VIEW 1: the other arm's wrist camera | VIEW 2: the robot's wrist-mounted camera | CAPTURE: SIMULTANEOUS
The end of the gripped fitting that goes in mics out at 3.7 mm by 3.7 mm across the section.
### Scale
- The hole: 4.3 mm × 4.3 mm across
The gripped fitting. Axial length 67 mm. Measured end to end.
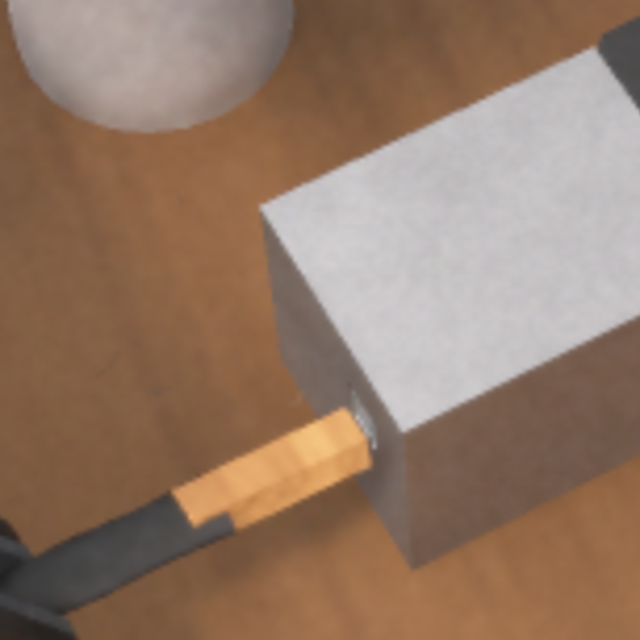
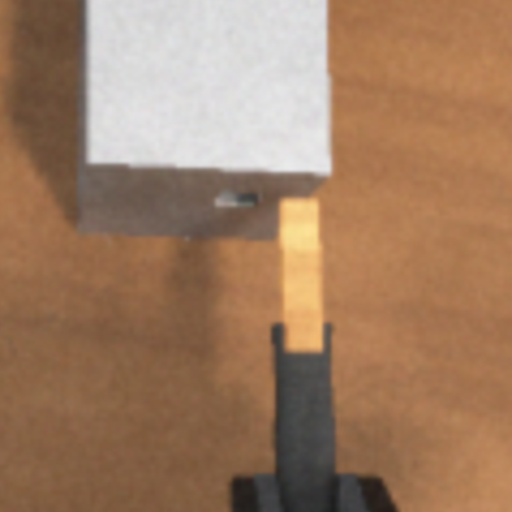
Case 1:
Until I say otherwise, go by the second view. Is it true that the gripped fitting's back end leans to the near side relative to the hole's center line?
yes
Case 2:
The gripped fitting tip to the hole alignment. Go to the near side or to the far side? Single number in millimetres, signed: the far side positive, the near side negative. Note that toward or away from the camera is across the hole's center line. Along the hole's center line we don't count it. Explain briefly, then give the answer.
The second view: tip at [298, 205], hole at [238, 199]
The first view: tip at [358, 436], hole at [362, 417]
Let g be the gap along the axis, d the offset away from the second view's camera, and s the offset to the right in the second view
s ≈ 6.3 mm
In the second view it looks 0.8 mm out along the axis: 0.95 g + 0.3 d - 0.01 s = 0.8
In the first view it looks 1.3 mm across the axis (down is positive): 0.63 d + 0.77 s = 1.3
Solving: g = 2.7 mm, d = -5.6 mm
=> +5.6
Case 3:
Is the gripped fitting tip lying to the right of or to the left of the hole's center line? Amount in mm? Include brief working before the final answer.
Tip at [298, 205], hole at [238, 199]
Gap along the axis ≈ 2.7 mm
Pushed straight in, it lands at [297, 181]
Its miss has a component of 58.8 px right
Scale that way ≈ 9.32 px/mm
Offset = 58.8 / 9.32 = 6.3 mm
=> right, 6.3 mm
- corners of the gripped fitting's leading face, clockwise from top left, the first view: [345, 407], [366, 438], [371, 465], [349, 434]
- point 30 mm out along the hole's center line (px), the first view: [42, 575]
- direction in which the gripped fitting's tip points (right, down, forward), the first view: [0.87, -0.44, 0.22]
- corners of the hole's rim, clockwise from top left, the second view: [223, 192], [261, 194], [253, 205], [216, 204]
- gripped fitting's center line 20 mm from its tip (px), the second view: [303, 395]
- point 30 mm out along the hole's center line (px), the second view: [242, 471]
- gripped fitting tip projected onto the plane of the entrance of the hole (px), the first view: [387, 422]
